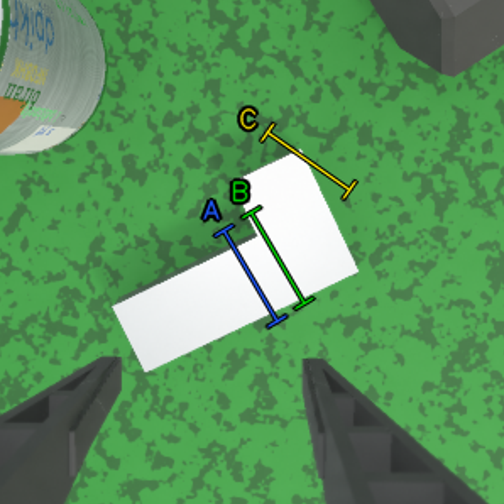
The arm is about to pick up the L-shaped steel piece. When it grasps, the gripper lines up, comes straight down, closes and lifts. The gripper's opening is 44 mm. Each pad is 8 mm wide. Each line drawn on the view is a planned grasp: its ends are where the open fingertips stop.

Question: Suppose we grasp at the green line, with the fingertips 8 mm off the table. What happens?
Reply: A finger hits the L-shaped steel piece on the way in.
